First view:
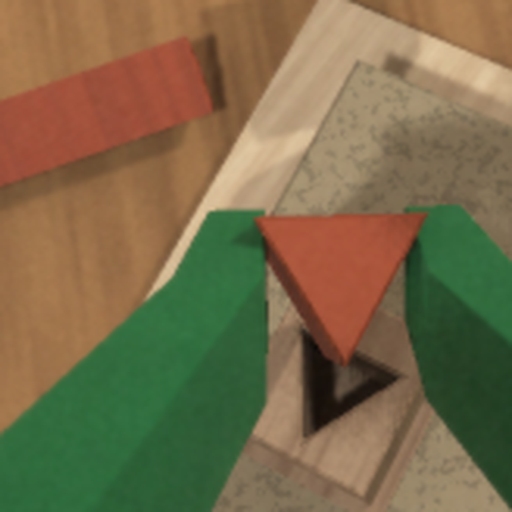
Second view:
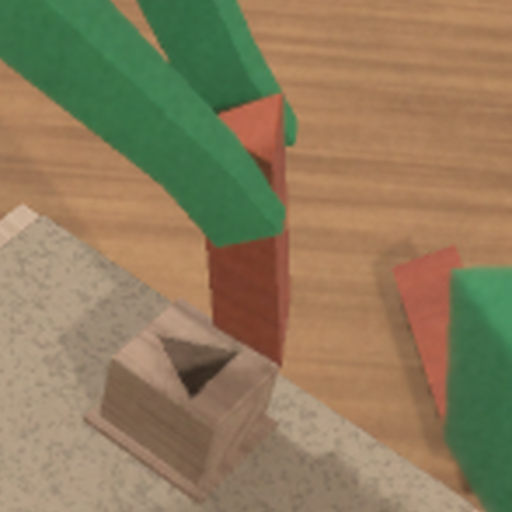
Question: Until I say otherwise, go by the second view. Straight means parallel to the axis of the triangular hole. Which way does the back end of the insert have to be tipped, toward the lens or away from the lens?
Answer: Away from the lens
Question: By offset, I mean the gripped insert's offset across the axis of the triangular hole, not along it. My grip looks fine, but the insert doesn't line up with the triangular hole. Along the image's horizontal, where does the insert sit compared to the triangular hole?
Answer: To the right of it.
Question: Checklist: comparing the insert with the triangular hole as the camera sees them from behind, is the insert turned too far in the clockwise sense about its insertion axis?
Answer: No
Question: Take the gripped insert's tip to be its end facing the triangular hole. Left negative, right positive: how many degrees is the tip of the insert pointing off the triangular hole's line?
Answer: 11°
